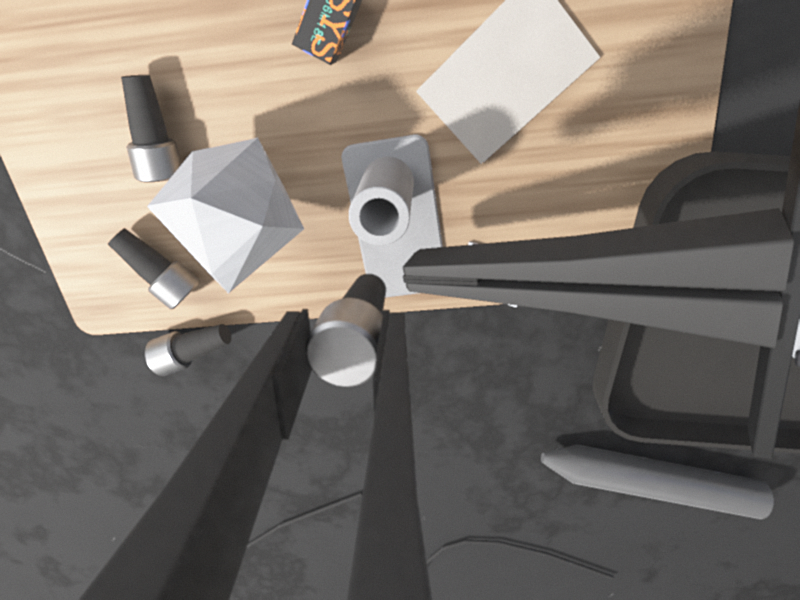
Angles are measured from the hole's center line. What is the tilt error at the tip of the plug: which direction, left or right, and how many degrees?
Right, 5°
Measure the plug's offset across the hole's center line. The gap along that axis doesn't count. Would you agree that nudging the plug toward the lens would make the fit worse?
No
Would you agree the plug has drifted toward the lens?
No
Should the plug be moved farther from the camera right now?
No
